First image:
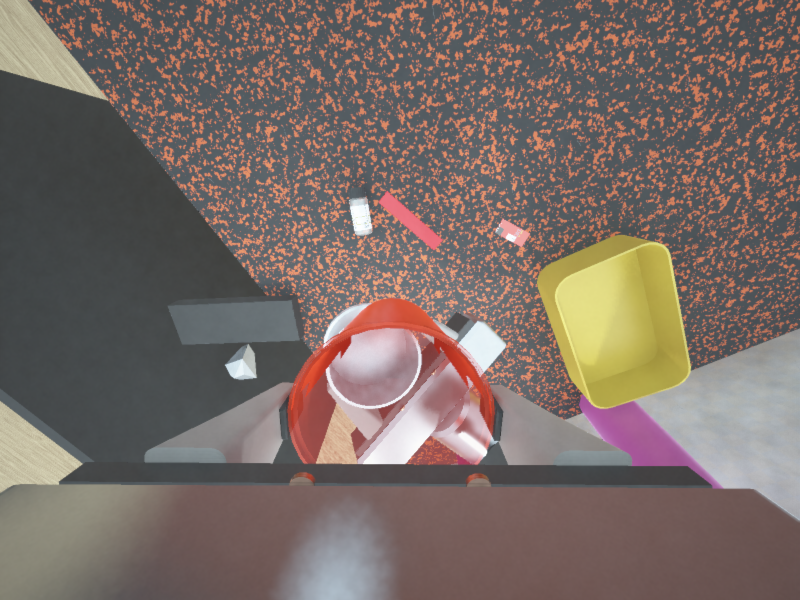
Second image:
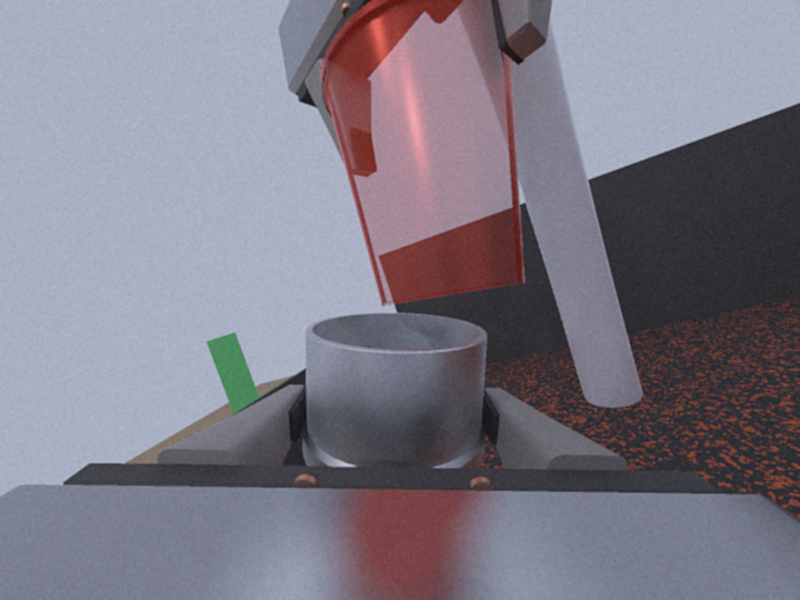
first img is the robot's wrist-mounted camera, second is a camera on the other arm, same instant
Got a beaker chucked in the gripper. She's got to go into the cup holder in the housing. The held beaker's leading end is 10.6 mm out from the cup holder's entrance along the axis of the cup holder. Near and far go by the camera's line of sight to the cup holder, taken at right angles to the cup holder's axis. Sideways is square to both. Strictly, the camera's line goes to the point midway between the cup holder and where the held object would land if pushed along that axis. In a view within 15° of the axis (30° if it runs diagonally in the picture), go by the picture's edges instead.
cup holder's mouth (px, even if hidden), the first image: (375, 364)
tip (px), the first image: (392, 340)
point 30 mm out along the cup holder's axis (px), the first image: (384, 385)
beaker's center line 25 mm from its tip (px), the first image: (392, 357)
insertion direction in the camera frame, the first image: [-0.23, -0.17, 0.96]
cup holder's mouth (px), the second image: (396, 326)
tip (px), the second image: (450, 295)
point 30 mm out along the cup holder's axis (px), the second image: (398, 235)
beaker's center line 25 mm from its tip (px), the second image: (438, 224)
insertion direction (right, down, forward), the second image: [-0.02, 0.99, 0.13]
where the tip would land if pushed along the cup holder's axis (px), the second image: (448, 324)
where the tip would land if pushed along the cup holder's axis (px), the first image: (389, 335)
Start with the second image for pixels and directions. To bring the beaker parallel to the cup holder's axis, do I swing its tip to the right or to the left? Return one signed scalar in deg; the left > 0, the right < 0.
11
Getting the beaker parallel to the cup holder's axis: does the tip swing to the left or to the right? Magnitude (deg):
11 degrees left
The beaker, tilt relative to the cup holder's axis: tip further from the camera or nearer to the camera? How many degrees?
6 degrees nearer
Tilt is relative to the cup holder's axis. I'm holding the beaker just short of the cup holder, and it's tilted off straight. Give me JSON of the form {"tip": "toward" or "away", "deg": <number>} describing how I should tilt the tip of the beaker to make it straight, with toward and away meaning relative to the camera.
{"tip": "away", "deg": 6}
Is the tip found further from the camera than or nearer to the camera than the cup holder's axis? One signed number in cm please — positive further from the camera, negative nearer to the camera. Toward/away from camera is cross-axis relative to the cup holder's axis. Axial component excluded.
0.7
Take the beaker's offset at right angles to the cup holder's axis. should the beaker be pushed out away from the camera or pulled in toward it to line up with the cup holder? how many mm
pulled in toward the camera, 7 mm
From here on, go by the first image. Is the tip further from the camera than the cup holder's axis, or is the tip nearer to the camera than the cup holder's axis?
nearer
